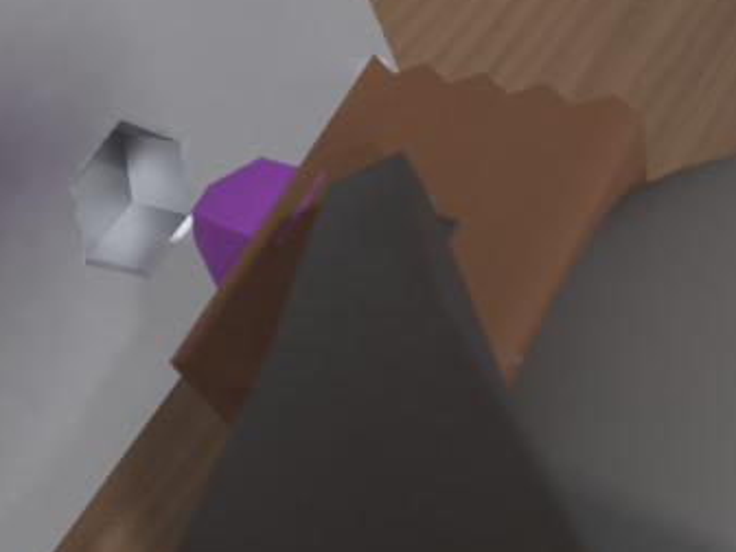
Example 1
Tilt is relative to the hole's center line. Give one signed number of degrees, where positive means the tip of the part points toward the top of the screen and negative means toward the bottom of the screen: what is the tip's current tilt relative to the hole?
4

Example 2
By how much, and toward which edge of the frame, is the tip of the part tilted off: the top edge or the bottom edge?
4° toward the top edge

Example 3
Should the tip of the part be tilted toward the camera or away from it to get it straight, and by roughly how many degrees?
Away from the camera, 7°

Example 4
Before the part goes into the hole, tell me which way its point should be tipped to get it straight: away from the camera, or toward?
Away

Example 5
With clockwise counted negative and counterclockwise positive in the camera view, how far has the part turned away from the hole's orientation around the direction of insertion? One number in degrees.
+5°

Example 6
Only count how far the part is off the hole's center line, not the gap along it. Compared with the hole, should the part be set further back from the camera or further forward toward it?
Further back

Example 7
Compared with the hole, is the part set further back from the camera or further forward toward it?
Further forward
